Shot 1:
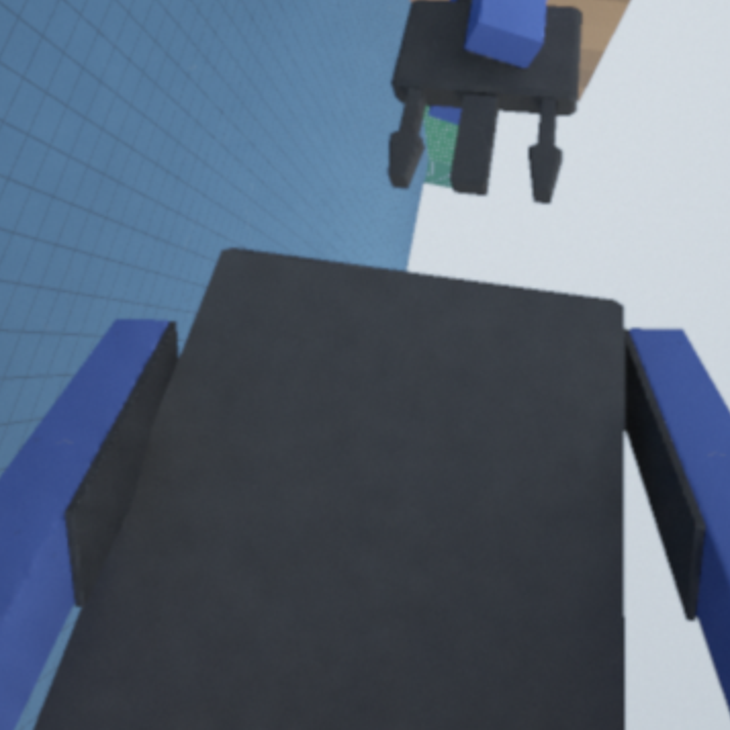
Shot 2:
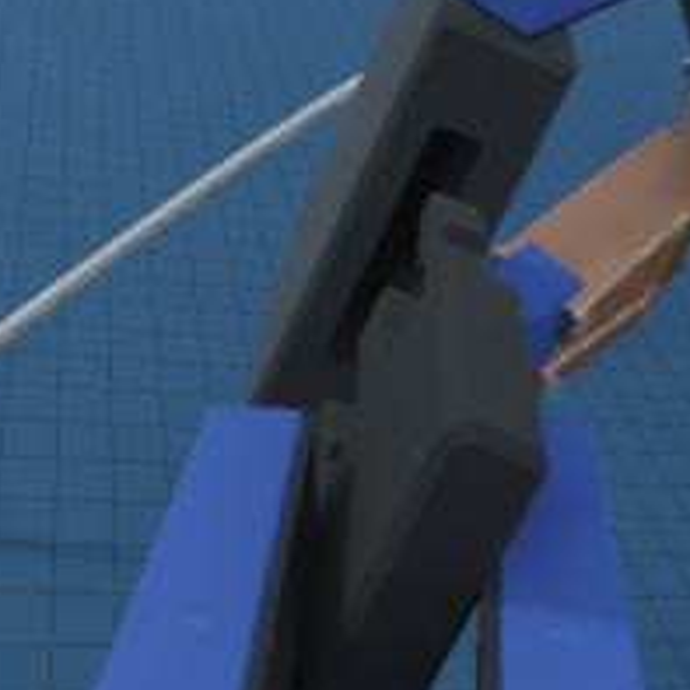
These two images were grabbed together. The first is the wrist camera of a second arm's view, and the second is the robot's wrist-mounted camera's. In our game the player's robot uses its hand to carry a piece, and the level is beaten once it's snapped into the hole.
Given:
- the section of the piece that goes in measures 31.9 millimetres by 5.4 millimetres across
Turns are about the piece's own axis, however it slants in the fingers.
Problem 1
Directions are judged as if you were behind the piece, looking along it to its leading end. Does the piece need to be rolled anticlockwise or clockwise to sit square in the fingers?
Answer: Anticlockwise
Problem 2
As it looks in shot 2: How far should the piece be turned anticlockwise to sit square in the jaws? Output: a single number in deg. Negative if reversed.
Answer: 24
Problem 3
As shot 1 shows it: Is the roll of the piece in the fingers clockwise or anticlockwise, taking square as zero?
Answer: Anticlockwise
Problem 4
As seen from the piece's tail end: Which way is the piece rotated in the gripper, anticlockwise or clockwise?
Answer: Clockwise
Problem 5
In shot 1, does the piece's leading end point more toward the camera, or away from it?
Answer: Toward
